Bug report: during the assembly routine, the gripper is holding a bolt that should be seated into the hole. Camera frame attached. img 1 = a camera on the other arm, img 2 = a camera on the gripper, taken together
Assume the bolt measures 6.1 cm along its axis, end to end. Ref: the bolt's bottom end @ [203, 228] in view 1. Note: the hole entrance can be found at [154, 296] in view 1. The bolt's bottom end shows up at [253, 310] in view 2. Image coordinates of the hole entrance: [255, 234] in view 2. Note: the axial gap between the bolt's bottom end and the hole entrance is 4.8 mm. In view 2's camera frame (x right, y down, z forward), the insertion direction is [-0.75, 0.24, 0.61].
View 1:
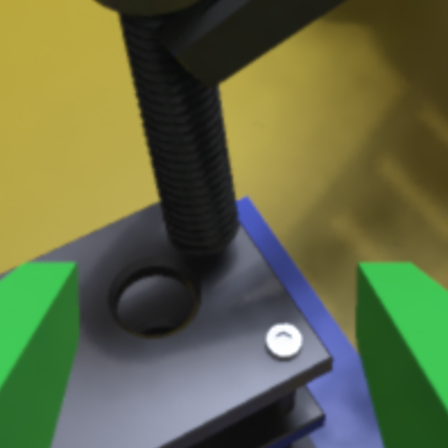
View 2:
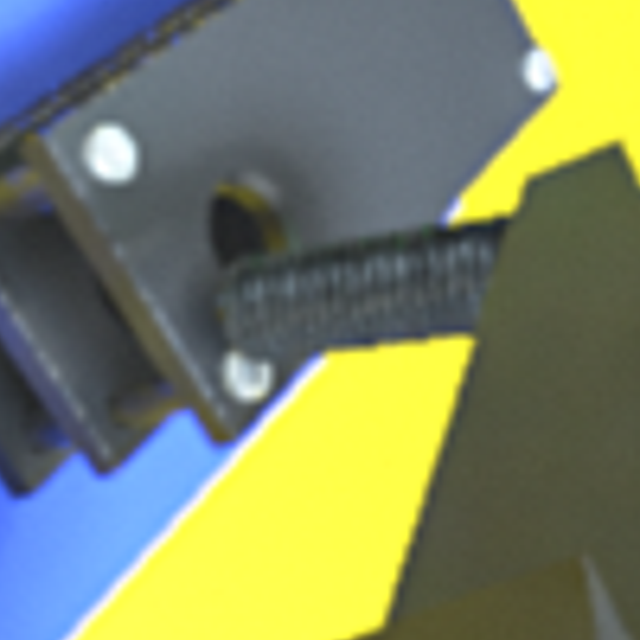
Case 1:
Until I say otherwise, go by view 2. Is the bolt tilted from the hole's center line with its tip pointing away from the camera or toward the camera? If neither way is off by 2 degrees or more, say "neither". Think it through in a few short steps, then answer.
If it were straight, the bolt would be seen about 47° from end-on
It's seen about 51° from end-on
Its rear end leans 51 - 47 = 4° away from the camera, so its tip points toward the camera
=> toward
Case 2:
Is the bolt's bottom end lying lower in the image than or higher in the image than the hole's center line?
lower
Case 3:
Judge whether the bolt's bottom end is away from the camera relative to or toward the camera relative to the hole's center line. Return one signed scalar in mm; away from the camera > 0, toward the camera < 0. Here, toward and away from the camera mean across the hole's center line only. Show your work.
View 2: tip at [253, 310], hole at [255, 234]
View 1: tip at [203, 228], hole at [154, 296]
Let g be the gap along the axis, d the offset away from view 2's camera, and s the offset downward in view 2
s ≈ 7.8 mm
In view 2 it looks -3.0 mm out along the axis: 0.74 g + 0.67 d - 0.02 s = -3.0
In view 1 it looks 8.7 mm across the axis (right is positive): -1.0 d - 0.08 s = 8.7
Solving: g = 4.6 mm, d = -9.3 mm
=> -9.3
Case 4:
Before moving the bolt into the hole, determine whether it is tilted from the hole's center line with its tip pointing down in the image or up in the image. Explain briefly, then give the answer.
Tip at [253, 310]
20 mm back along its center line: [410, 287]
If it were straight, that would be at [395, 265]
The difference has a component of 26.4 px down in the image
At about 10.13 px/mm, that's 26.4 / 10.13 = 2.6 mm
Its rear end leans asin(2.6 / 20) = 7° that way, so its tip points up in the image
=> up
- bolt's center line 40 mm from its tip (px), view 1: [167, 36]
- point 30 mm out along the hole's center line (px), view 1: [142, 184]
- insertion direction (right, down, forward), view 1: [0.01, 0.62, 0.78]
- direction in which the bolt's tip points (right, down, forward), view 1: [0.11, 0.70, 0.70]
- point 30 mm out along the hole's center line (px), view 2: [462, 158]
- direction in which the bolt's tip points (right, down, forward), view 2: [-0.83, 0.13, 0.55]
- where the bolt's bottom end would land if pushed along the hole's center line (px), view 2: [223, 320]
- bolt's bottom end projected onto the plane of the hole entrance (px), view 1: [203, 244]
